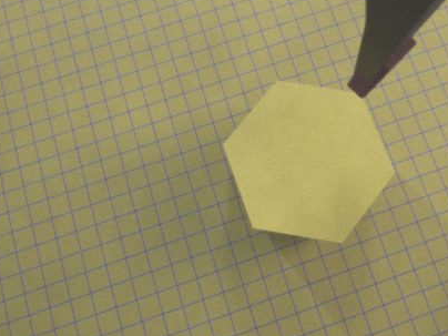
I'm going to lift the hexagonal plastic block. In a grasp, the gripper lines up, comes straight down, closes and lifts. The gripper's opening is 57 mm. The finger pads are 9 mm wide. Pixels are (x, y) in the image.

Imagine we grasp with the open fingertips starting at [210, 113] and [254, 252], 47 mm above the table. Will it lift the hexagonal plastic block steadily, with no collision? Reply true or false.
false
